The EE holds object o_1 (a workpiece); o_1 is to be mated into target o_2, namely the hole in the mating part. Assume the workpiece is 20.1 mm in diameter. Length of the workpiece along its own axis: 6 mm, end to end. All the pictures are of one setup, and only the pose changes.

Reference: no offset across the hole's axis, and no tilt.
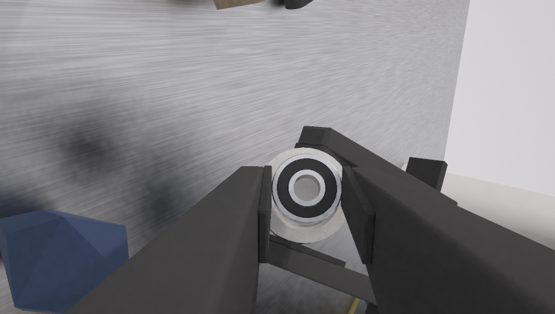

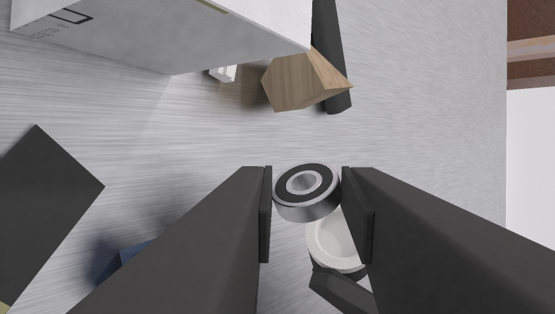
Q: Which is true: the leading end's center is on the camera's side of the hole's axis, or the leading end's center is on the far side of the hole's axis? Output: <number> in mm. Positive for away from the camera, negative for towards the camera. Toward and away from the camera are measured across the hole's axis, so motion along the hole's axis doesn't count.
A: -7.8
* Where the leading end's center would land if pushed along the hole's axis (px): [318, 252]

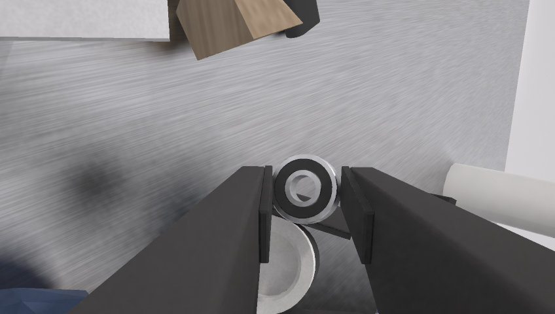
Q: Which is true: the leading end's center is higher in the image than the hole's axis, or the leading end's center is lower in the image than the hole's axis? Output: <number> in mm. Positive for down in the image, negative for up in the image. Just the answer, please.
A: -22.2
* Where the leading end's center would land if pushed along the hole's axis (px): [310, 192]

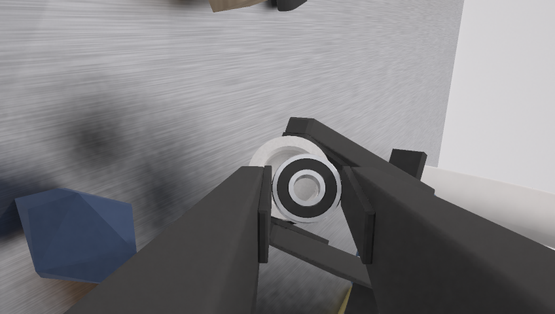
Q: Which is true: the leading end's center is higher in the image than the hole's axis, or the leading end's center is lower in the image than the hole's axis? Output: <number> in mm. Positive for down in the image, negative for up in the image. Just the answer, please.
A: +8.2
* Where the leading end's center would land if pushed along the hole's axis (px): [301, 199]

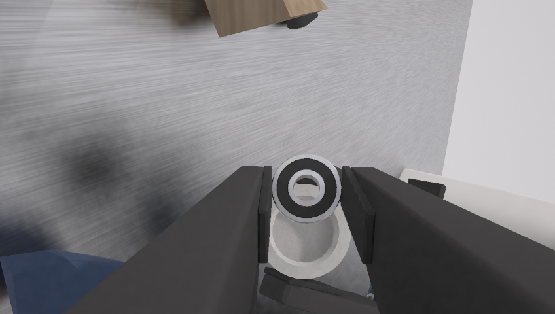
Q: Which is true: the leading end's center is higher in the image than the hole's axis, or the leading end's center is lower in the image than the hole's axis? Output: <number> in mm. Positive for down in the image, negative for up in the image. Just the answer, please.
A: -11.4
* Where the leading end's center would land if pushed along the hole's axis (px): [303, 195]

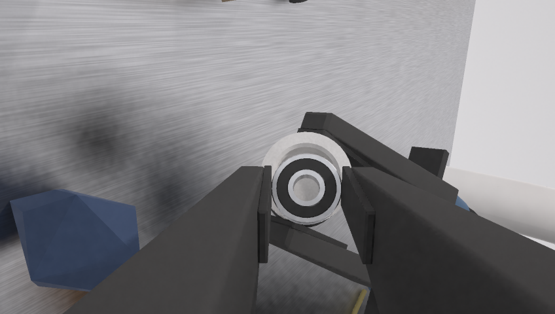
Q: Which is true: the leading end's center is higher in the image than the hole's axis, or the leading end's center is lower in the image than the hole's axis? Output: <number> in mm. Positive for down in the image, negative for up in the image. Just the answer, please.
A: +6.3
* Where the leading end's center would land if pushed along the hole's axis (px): [304, 195]

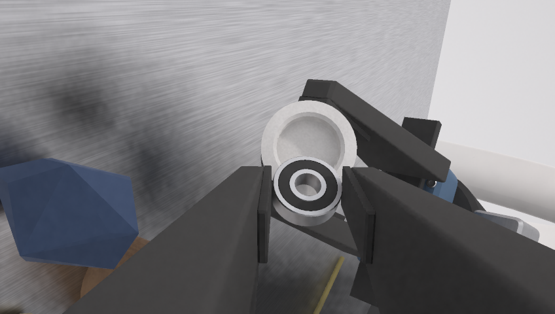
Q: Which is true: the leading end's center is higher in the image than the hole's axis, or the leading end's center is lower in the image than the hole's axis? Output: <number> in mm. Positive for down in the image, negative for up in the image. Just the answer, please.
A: +15.5
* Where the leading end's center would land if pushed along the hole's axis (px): [302, 196]
